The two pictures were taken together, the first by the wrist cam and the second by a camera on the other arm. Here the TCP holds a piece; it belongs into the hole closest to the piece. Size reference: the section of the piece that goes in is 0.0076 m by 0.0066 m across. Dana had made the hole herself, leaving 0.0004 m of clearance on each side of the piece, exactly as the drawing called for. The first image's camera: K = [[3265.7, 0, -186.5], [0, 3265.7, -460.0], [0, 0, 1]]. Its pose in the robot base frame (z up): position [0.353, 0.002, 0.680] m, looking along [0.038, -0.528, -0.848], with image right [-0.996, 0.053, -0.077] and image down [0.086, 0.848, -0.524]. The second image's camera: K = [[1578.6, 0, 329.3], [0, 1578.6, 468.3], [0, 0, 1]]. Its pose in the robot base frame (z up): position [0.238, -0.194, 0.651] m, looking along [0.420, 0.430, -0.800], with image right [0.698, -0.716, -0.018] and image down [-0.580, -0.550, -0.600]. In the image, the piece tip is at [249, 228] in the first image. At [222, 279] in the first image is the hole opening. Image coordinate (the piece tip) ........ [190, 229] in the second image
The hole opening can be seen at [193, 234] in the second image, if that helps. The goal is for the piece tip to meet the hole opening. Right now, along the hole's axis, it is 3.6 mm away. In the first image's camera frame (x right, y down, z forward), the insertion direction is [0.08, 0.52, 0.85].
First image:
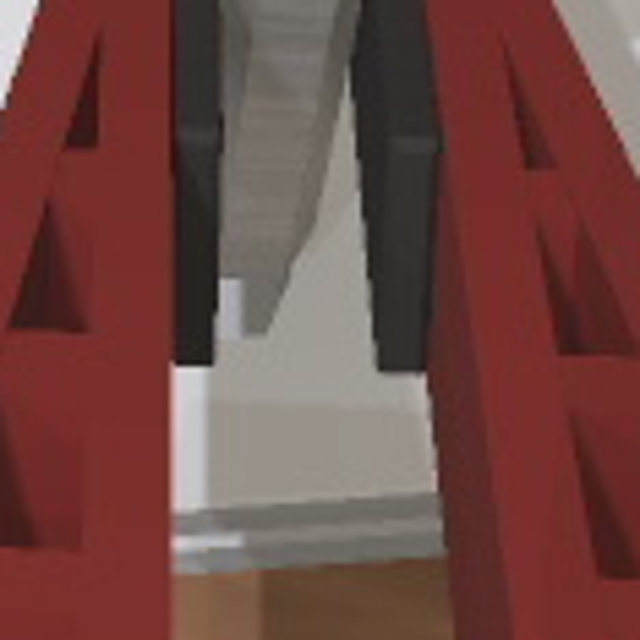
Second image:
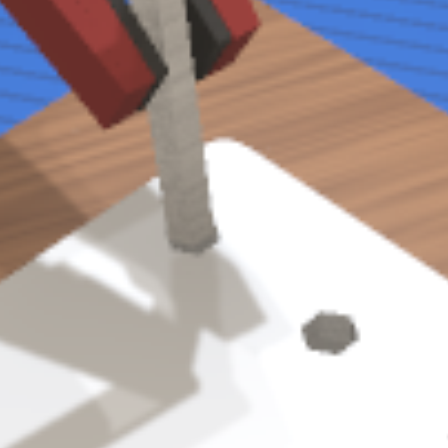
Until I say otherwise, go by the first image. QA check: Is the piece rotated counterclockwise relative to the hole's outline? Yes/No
No
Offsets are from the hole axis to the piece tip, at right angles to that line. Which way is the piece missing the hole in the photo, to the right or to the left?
It's missing it to the right.
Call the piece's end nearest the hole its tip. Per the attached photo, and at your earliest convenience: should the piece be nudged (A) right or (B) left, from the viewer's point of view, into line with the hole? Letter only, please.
B
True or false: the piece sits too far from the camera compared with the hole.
True
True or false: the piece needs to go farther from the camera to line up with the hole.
False
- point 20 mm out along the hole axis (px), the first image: [233, 158]
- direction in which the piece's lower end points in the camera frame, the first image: [0.06, 0.52, 0.85]
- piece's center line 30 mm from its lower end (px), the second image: [166, 61]
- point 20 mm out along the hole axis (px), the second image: [180, 128]
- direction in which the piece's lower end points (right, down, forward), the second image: [0.03, 0.59, 0.81]
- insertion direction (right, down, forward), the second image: [0.02, 0.60, 0.80]
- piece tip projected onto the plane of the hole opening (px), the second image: [192, 247]
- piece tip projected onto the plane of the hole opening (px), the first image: [247, 248]
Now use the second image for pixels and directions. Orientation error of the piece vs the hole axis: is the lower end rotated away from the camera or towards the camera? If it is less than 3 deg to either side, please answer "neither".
neither
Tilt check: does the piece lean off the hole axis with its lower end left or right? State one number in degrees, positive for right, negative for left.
1
